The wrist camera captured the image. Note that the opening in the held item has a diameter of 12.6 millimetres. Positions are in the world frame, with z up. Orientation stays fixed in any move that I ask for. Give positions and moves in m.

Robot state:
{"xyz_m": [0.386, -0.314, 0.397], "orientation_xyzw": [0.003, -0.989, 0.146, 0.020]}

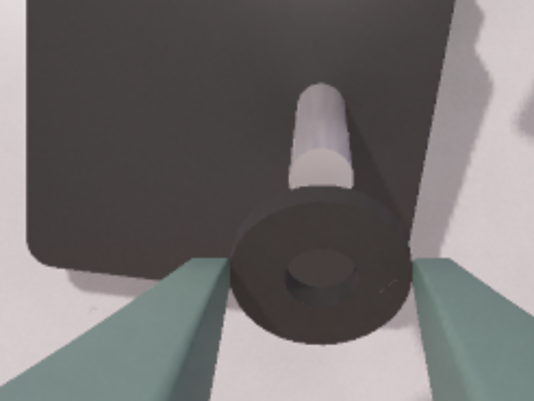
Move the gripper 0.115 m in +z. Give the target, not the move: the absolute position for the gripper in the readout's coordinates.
[0.386, -0.314, 0.512]
